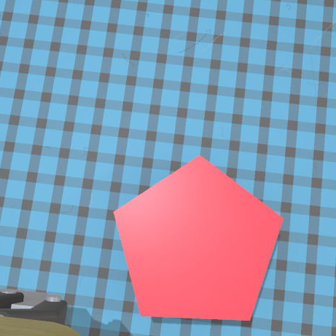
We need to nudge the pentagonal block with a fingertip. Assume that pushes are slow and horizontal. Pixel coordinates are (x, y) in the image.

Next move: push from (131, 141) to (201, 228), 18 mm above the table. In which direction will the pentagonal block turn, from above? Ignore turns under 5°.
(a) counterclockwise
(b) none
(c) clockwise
c
